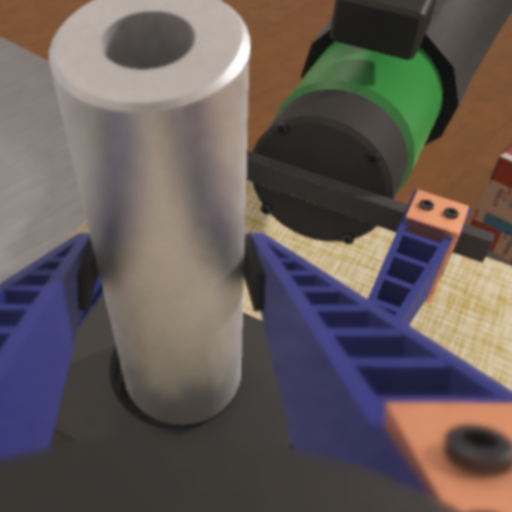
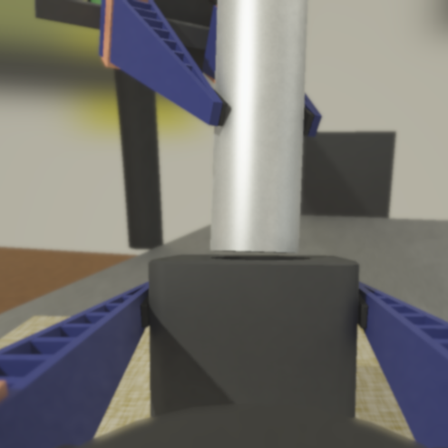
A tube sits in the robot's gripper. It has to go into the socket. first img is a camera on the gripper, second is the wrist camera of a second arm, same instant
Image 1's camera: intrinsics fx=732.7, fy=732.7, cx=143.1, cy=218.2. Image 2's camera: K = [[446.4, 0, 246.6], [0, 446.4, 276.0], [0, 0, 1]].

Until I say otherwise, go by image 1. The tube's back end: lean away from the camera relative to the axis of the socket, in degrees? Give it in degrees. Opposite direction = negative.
-1
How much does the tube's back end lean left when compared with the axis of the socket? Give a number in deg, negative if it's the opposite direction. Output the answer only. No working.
2
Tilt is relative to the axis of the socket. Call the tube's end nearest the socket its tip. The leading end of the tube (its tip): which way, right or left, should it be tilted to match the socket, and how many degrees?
Left, 2°
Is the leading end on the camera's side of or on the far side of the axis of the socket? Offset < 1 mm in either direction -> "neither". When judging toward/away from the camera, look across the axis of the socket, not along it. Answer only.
camera's side
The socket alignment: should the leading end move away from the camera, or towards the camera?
away
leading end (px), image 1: (182,368)
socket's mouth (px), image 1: (175,367)
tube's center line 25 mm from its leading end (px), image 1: (176,317)
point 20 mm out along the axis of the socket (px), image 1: (174,325)
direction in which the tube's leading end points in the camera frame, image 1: [0.09, 0.64, 0.77]
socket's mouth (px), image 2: (261,257)
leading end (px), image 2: (254,251)
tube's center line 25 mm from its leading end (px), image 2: (256,178)
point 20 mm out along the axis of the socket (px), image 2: (261,198)
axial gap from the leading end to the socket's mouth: 2.1 mm
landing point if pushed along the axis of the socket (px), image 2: (254,257)
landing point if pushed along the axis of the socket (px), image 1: (182,372)
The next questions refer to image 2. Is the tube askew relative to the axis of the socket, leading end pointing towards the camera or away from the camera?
towards
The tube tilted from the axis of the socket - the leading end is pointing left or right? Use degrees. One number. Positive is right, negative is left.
-1
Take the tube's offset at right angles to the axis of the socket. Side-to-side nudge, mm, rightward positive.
2.4 mm
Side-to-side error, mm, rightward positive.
-2.4 mm
